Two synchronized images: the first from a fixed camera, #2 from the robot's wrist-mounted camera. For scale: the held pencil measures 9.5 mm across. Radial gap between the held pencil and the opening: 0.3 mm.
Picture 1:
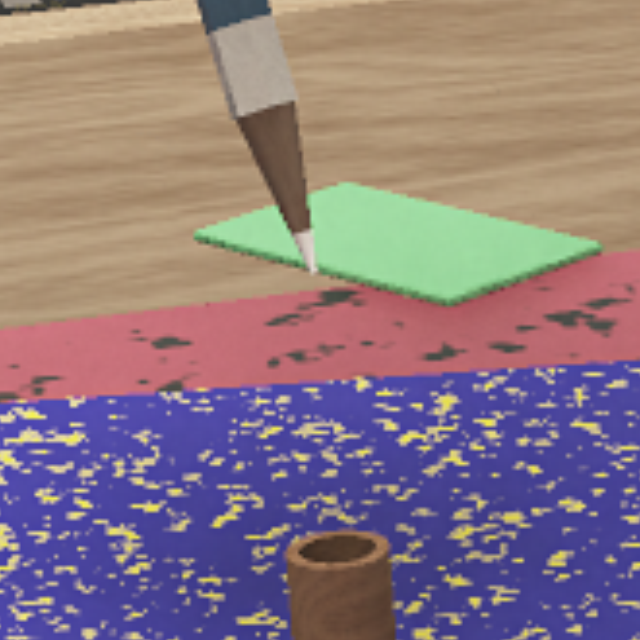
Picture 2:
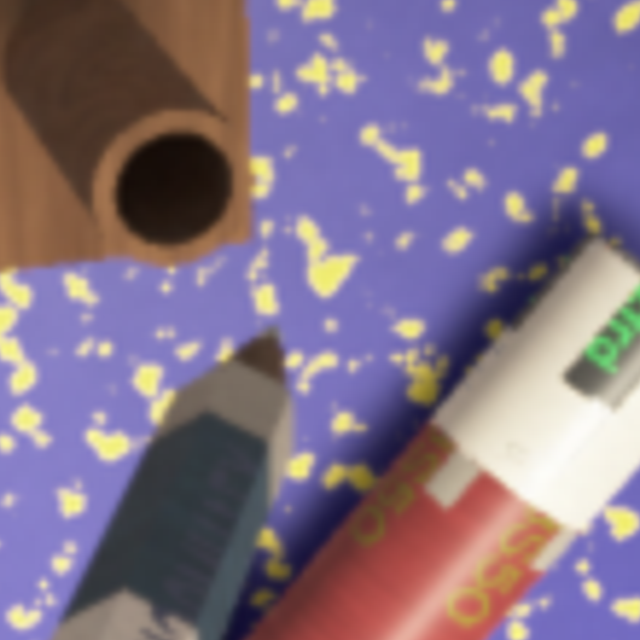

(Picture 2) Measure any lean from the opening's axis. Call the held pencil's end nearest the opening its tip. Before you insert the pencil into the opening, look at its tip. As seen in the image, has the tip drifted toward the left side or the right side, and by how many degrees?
The right side, 21 degrees
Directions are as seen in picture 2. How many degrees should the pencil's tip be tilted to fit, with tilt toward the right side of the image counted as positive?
-21°
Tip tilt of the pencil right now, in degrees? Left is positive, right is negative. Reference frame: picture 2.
-21°
